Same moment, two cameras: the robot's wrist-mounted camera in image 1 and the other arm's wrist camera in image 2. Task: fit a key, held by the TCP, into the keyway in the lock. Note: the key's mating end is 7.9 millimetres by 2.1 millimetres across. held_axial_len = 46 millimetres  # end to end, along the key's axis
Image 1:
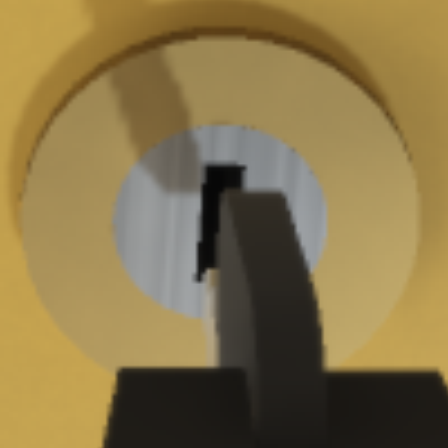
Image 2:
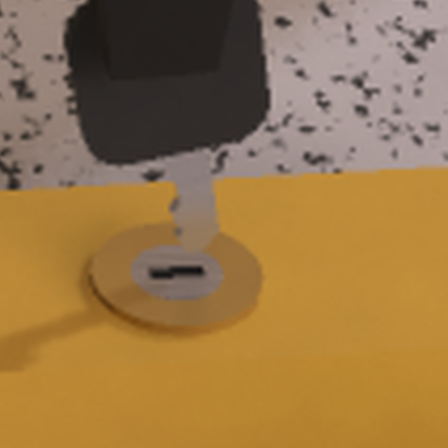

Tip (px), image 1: x=220, y=292
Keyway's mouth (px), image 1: x=220, y=223
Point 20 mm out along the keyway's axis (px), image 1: x=239, y=385
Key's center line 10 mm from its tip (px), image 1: x=232, y=348
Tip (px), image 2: x=194, y=247
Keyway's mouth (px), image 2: x=176, y=272
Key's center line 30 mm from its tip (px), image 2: x=170, y=84
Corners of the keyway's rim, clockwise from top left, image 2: x=147, y=268, x=202, y=265, x=206, y=276, x=150, y=279
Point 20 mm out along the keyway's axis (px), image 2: x=182, y=164
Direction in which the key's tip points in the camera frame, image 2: [0.22, 0.84, 0.49]
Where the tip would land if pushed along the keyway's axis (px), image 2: x=193, y=271
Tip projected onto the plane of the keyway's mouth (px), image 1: x=217, y=258
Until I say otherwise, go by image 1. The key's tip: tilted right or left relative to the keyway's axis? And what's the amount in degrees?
Left, 2 degrees
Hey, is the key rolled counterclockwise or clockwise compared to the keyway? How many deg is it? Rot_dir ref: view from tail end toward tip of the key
Counterclockwise, 3 degrees
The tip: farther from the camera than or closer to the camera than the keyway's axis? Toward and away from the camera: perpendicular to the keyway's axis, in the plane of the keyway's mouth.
Farther
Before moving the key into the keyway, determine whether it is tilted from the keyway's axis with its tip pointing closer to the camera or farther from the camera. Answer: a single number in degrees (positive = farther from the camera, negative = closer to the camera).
9
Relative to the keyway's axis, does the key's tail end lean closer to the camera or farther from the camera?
Closer
